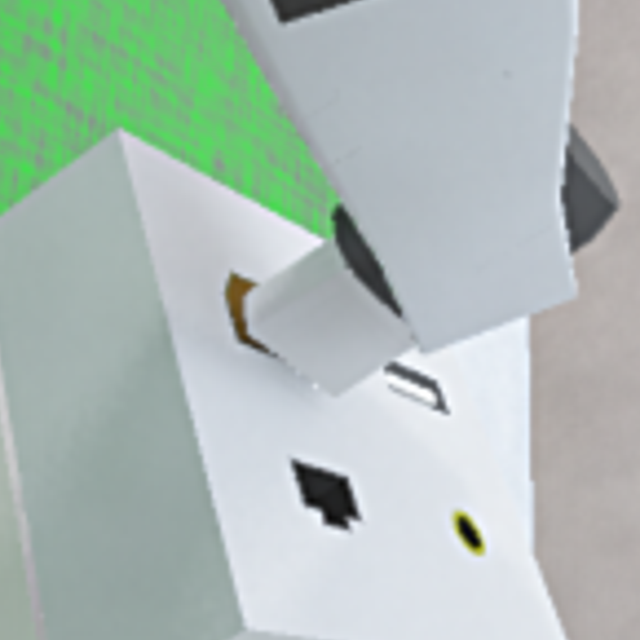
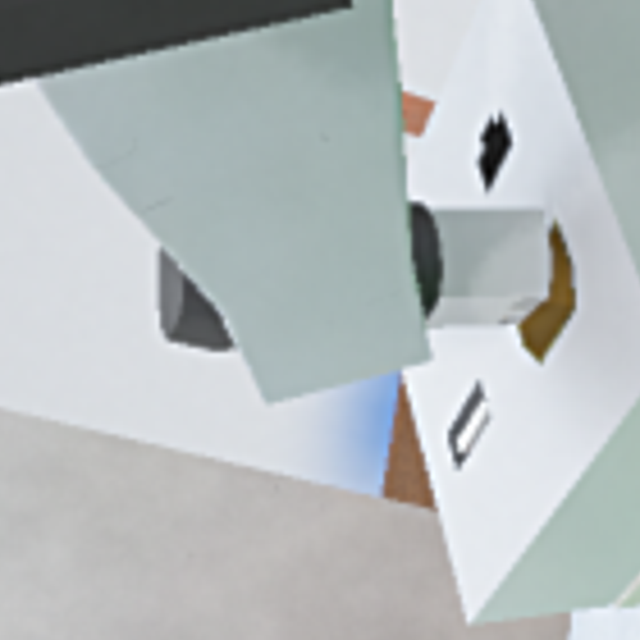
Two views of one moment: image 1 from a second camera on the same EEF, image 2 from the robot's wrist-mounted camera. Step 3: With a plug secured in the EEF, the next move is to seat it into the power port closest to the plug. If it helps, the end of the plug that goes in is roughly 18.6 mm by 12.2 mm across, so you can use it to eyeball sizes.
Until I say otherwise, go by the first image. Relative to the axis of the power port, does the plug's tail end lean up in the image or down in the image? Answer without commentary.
down
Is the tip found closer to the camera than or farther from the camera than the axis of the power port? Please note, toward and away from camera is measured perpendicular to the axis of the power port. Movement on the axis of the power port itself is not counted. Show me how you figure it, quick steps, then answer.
The first image: tip at (288, 338), power port at (275, 323)
The second image: tip at (526, 272), power port at (544, 299)
Let g be the gap along the axis, d the offset away from the first image's camera, and s the offset downward in the first image
s ≈ 2.9 mm
In the first image it looks 0.3 mm out along the axis: 0.9 g + 0.44 d = 0.3
In the second image it looks -4.1 mm across the axis (down is positive): 0.96 d - 0.26 s = -4.1
Solving: g = 2.0 mm, d = -3.5 mm
=> closer
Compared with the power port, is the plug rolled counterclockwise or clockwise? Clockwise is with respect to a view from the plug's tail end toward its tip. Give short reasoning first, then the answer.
Across its tip, its midline runs from (243, 303) to (330, 370)
Matched to the power port, that would run from (246, 317) to (327, 357)
So it's rolled about 16° clockwise
=> clockwise
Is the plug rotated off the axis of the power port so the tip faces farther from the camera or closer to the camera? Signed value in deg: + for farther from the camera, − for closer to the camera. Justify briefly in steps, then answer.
If it were straight, the plug would be seen about 64° from end-on
It's seen about 66° from end-on
Its tail end leans 66 - 64 = 2° farther from the camera, so its tip points closer to the camera
=> -2
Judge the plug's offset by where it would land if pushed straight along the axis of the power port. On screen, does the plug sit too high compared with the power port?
No
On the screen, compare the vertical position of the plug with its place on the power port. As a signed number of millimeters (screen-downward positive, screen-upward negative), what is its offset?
+2.9 mm
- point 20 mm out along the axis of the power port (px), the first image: (380, 250)
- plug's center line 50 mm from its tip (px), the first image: (572, 155)
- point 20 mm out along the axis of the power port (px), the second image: (417, 300)
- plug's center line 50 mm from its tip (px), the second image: (179, 278)
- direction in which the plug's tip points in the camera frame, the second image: [0.90, -0.03, 0.44]
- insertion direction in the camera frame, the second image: [0.88, -0.01, 0.47]
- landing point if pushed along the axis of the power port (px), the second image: (538, 272)
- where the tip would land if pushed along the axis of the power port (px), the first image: (278, 345)
